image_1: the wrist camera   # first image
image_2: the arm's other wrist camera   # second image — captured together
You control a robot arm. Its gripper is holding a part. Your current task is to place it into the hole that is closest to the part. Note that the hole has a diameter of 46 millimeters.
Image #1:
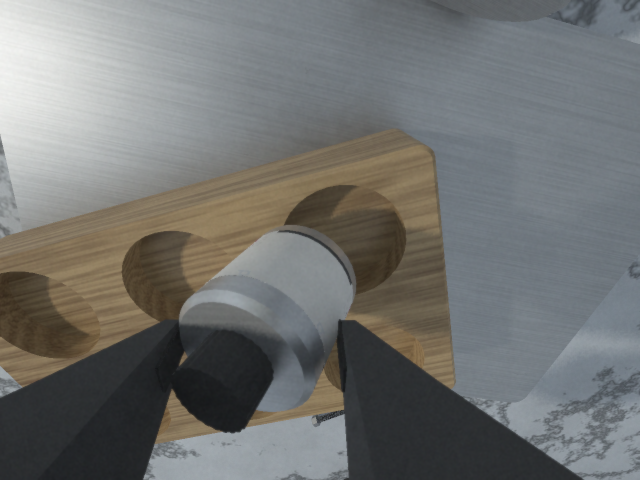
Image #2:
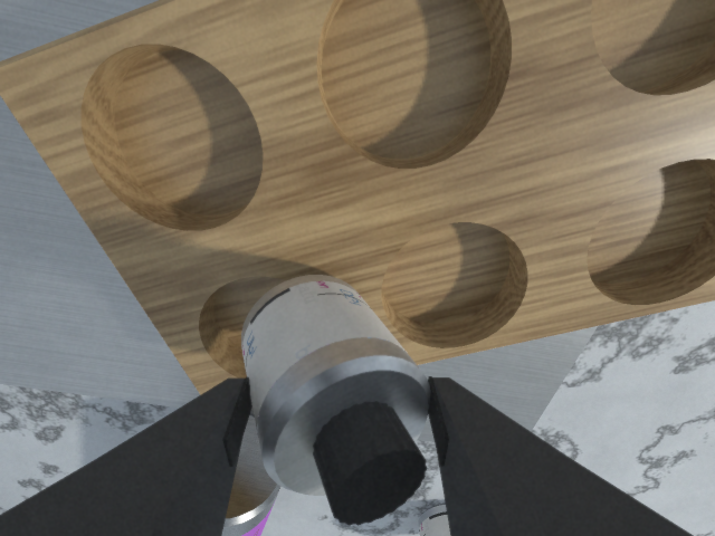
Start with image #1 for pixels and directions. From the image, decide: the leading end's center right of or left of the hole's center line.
left
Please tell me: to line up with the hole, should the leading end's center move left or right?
right
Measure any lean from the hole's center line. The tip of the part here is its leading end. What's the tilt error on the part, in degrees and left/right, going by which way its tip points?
21.5° right
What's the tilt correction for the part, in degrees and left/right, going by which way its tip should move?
21.5° left
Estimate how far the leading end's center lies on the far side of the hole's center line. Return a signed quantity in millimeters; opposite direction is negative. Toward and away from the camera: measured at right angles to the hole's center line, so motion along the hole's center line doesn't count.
6.6
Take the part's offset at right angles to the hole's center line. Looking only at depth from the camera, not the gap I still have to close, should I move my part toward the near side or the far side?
Toward the near side.
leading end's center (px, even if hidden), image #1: [303, 273]
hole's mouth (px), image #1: [343, 245]
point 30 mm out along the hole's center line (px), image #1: [352, 295]
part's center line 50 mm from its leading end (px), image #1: [219, 386]
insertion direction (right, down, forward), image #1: [-0.01, -0.47, 0.89]
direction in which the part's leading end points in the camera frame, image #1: [0.36, -0.44, 0.83]
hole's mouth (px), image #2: [267, 336]
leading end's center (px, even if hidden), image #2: [306, 328]
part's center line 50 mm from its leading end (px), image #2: [372, 469]
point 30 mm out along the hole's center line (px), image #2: [243, 406]
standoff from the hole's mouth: 6.6 mm
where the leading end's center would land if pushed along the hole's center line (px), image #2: [308, 316]
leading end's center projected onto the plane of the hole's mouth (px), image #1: [304, 263]
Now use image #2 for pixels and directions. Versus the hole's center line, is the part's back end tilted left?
no
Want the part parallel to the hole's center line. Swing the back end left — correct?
yes
